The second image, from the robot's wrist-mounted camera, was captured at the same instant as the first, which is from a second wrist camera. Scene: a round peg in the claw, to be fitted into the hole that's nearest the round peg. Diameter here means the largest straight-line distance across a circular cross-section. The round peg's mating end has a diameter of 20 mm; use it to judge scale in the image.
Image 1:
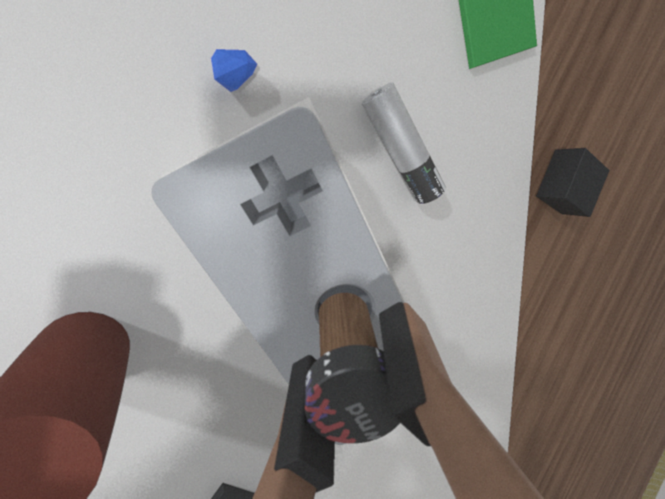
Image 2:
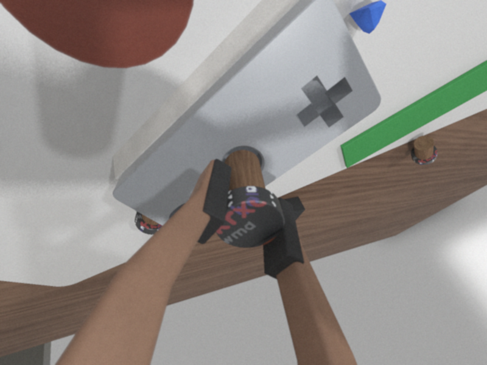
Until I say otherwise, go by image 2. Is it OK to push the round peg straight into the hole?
Yes. It's lined up and straight, so push it straight in.
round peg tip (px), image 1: (343, 314)
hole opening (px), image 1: (345, 310)
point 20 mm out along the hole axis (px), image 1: (351, 343)
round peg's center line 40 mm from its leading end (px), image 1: (355, 393)
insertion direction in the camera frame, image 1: [-0.07, -0.40, 0.91]
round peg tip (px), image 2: (241, 165)
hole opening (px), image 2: (242, 164)
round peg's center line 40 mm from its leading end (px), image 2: (248, 217)
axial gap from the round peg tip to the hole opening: 1 mm
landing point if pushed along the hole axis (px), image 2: (241, 163)
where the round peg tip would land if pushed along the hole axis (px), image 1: (343, 312)
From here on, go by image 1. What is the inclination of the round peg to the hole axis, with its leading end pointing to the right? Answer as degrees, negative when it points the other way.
+1
